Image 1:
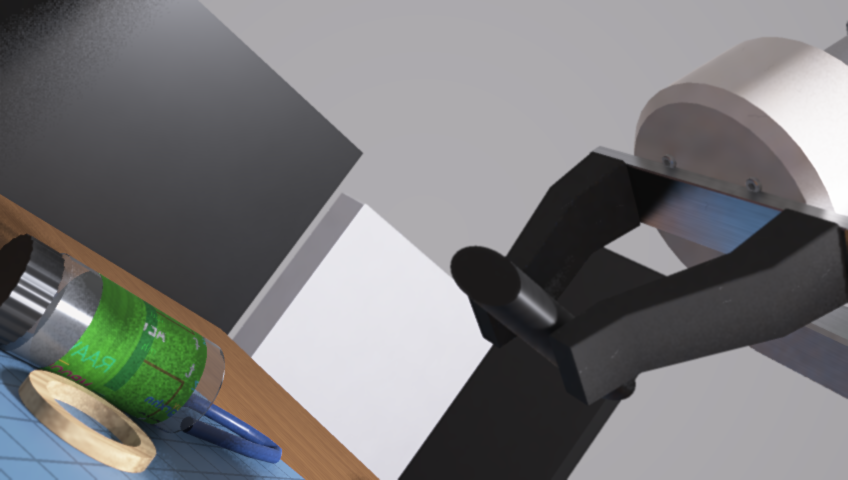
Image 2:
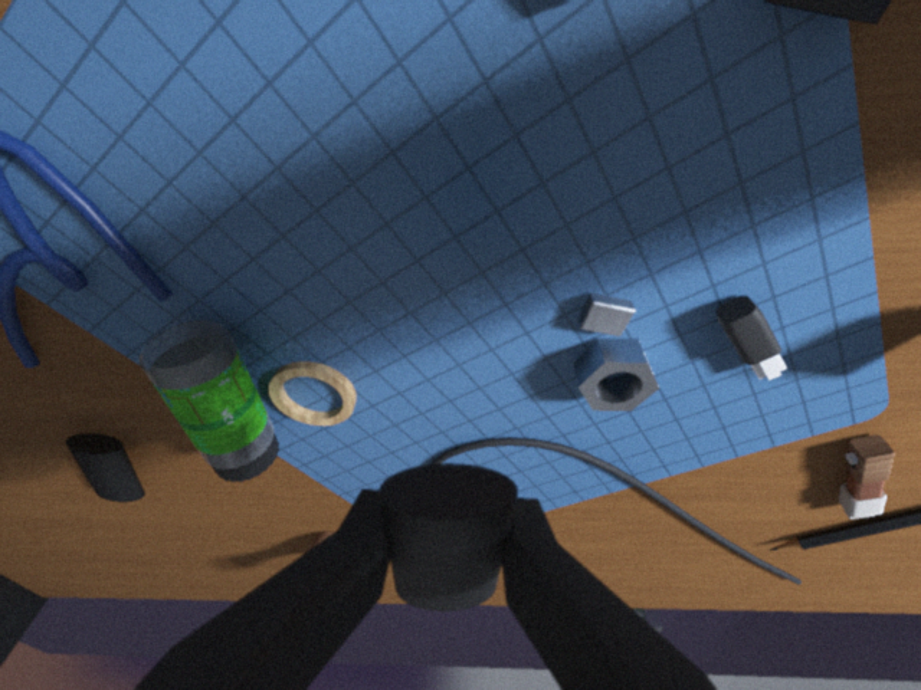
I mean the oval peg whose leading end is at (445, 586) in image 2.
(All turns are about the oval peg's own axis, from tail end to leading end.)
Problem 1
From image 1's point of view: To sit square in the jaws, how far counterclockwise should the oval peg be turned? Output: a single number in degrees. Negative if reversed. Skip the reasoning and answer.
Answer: 3.5

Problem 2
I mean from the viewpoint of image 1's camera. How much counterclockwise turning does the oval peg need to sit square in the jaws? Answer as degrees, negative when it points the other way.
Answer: 3.5

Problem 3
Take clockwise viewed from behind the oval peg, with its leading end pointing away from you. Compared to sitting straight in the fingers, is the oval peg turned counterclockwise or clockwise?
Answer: Counterclockwise
